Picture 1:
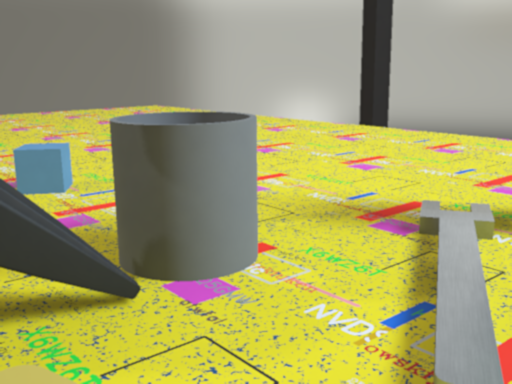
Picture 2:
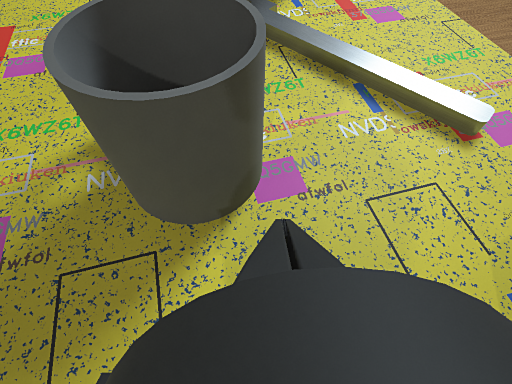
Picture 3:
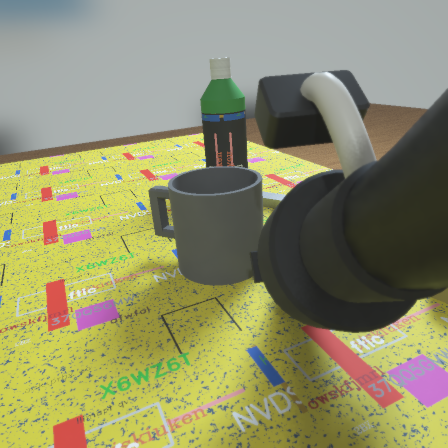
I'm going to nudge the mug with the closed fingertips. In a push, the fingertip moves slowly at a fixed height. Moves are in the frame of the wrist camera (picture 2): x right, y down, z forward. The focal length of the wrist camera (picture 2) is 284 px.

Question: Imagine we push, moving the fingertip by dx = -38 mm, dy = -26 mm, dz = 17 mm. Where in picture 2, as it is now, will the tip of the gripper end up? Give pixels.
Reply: (212, 174)

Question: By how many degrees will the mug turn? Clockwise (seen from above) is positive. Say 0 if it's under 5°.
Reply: 0

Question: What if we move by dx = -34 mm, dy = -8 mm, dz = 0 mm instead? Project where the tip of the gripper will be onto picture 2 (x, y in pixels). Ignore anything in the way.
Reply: (216, 208)

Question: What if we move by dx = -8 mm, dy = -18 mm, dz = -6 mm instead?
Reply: (267, 188)
